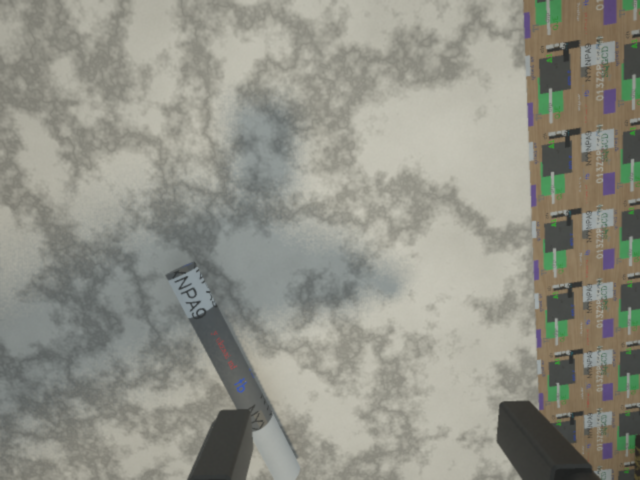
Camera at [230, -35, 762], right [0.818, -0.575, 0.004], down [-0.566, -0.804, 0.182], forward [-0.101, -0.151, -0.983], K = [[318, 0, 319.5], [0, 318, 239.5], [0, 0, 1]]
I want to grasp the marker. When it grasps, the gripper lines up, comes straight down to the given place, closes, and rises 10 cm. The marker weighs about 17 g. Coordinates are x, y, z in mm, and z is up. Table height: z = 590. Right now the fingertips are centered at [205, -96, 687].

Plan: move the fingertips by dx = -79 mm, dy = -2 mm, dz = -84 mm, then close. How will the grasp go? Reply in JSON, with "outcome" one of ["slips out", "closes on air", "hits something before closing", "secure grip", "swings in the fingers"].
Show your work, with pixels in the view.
Open fingertips: [173, 387] and [291, 383]
Their height above the table: 13 mm
Way in: clear.
The fingers overlap it by 3 mm from their tips.
They meet a corner or a slope.
That's too steep for friction to hold.
Answer: {"outcome": "slips out"}

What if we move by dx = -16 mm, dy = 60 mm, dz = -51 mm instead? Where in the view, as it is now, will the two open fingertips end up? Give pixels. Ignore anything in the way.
[157, 246] and [319, 241]

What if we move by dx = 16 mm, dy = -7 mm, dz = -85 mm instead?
[317, 301] and [441, 297]

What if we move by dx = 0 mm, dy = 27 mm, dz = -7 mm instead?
[200, 341] and [435, 333]

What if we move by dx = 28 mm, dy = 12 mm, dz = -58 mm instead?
[314, 274] and [466, 269]

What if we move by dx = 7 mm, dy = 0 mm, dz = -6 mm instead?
[275, 400] and [505, 393]

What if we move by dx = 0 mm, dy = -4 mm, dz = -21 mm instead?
[272, 389] and [468, 383]
